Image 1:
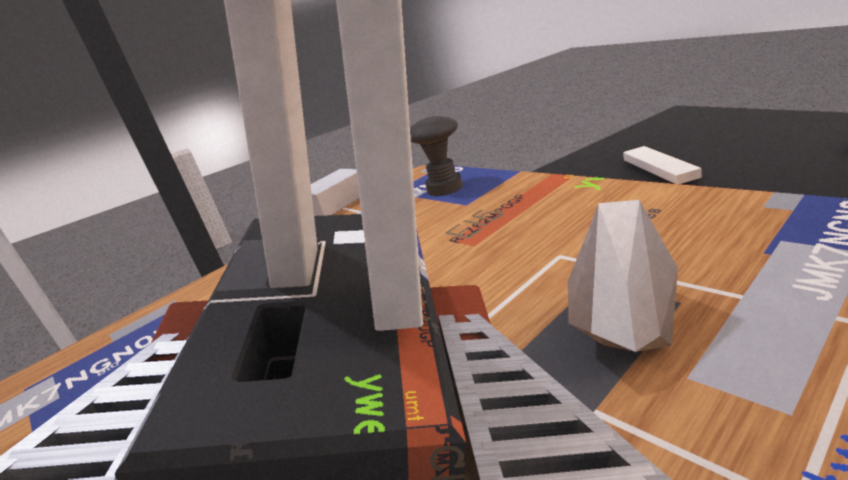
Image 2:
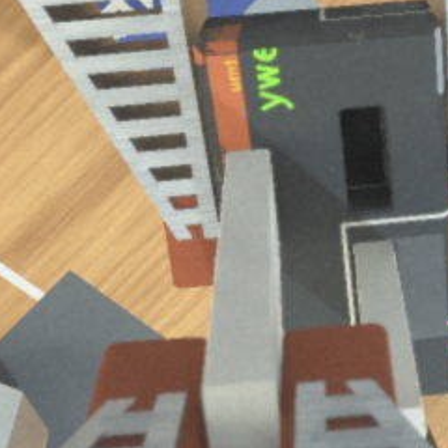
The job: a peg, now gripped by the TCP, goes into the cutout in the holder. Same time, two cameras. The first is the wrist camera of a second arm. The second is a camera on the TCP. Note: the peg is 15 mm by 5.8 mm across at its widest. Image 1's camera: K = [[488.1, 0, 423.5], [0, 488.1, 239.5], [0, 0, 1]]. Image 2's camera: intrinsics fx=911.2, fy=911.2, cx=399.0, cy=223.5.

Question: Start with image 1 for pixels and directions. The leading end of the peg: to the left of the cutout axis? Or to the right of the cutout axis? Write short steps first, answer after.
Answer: Tip at [397, 295], cutout at [274, 336]
Gap along the axis ≈ 2.9 mm
Pushed straight in, it lands at [398, 314]
Its miss has a component of 125.7 px to the right
Scale that way ≈ 7.77 px/mm
Offset = 125.7 / 7.77 = 16.2 mm
Final answer: Right
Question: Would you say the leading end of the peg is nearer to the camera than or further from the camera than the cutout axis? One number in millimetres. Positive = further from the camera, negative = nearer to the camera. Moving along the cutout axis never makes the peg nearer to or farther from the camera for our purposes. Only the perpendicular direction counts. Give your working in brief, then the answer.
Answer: Image 1: tip at [397, 295], cutout at [274, 336]
Image 2: tip at [253, 201], cutout at [365, 161]
Let g be the gap along the axis, d the offset away from image 1's camera, and s the offset to the right in image 1
s ≈ 16.2 mm
In image 1 it looks 1.9 mm out along the axis: 0.82 g + 0.56 d - 0.08 s = 1.9
In image 2 it looks 3.2 mm out along the axis: 0.35 g + 0.94 d + 0.04 s = 3.2
Solving: g = 2.7 mm, d = 1.7 mm
Final answer: 1.7
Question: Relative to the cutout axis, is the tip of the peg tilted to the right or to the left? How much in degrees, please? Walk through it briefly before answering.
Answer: Tip at [397, 295]
30 mm back along its center line: [375, 56]
If it were straight, that would be at [390, 55]
The difference has a component of 14.1 px to the left
At about 9.31 px/mm, that's 14.1 / 9.31 = 1.5 mm
Its tail end leans asin(1.5 / 30) = 3° that way, so its tip points to the right
Final answer: Right, 3 degrees
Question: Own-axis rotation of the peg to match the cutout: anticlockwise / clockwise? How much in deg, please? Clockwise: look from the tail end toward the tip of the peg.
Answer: Anticlockwise, 2 degrees
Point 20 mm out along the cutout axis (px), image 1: [249, 186]
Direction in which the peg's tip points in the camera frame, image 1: [0.05, 0.90, 0.43]
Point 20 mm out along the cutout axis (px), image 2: [374, 219]
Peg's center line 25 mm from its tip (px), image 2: [251, 286]
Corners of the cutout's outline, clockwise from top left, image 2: [338, 110], [383, 106], [391, 209], [348, 213]
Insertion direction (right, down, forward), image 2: [-0.09, -0.41, 0.91]
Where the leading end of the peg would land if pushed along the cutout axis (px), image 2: [254, 193]
